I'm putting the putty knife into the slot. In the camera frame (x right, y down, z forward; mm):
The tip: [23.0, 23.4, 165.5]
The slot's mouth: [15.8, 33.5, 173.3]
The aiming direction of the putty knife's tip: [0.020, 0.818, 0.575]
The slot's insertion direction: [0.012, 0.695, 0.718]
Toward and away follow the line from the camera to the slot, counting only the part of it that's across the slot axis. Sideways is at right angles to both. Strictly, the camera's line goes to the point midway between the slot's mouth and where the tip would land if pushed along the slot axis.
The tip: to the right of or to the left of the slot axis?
right
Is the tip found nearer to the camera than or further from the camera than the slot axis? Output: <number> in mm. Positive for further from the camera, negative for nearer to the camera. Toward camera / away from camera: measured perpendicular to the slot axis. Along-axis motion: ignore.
3.1
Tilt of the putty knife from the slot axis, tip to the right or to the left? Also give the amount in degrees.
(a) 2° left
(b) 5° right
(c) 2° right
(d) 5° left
c
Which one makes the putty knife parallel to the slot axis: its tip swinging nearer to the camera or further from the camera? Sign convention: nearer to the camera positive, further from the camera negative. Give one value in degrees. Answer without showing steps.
-11
